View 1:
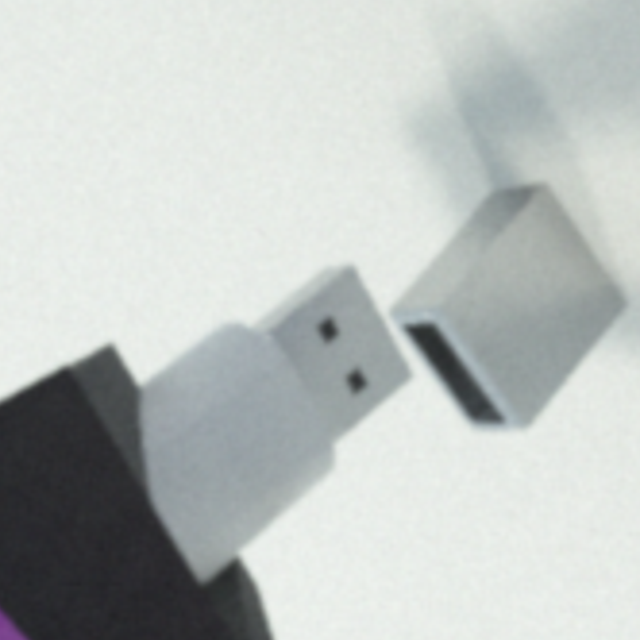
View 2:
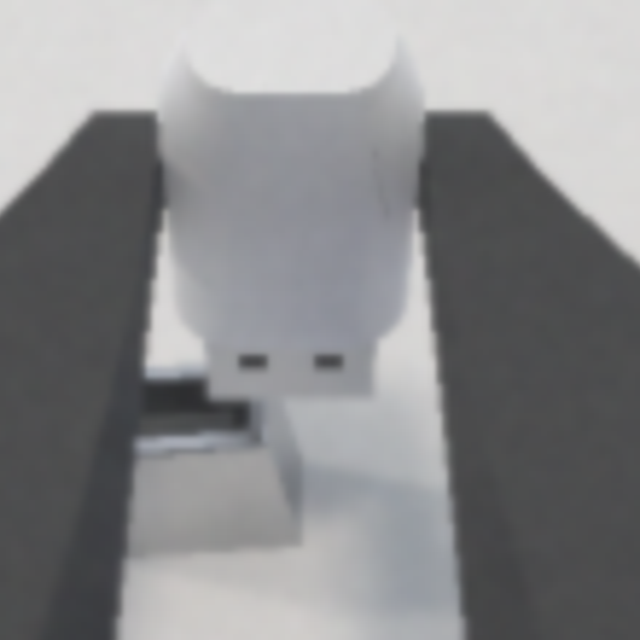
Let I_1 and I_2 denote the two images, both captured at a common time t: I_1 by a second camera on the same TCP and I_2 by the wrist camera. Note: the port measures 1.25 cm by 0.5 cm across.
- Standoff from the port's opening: 3.9 mm
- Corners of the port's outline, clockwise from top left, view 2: (87, 383), (251, 371), (250, 431), (84, 443)
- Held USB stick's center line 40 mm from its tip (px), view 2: (290, 40)
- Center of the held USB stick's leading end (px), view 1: (370, 321)
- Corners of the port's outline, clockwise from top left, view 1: (400, 324), (435, 320), (508, 422), (473, 423)
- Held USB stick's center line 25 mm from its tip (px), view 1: (170, 484)

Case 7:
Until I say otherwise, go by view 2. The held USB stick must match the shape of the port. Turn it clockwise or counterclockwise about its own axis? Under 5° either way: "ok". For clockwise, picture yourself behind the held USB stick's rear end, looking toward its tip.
ok

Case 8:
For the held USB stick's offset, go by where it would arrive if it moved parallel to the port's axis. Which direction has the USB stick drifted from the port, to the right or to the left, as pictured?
It has drifted to the right.
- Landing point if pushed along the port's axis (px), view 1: (396, 292)
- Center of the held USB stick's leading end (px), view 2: (290, 373)

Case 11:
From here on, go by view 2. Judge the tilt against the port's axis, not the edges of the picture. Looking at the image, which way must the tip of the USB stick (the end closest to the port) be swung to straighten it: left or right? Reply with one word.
right

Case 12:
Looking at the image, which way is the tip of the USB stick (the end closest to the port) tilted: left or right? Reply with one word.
left
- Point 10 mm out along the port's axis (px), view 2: (140, 342)
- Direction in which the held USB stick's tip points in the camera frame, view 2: [0.00, 0.58, 0.82]
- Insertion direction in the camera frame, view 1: [0.62, -0.69, 0.36]
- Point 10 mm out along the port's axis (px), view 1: (391, 448)
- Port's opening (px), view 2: (167, 407)
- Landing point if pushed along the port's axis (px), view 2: (298, 398)
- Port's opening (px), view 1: (454, 373)

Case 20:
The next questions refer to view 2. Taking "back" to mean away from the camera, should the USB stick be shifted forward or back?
back

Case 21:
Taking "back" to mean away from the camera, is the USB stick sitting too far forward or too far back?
too far forward

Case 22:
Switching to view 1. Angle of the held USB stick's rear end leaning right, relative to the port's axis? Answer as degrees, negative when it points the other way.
-8

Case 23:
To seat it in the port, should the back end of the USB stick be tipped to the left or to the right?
right

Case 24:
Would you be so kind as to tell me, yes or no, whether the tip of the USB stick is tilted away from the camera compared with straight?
Yes

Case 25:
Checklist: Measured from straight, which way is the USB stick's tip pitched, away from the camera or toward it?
The tip is pitched 3° away from the camera.

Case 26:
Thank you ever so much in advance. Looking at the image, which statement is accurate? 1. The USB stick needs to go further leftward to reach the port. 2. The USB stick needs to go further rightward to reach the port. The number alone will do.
2

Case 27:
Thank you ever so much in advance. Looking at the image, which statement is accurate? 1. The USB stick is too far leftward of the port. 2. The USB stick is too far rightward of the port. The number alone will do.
1
